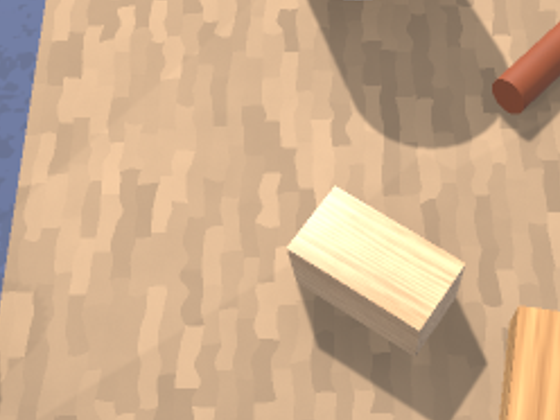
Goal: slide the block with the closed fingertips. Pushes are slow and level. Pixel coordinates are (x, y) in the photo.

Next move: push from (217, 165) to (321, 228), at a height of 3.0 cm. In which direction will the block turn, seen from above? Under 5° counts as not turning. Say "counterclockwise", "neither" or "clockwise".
neither
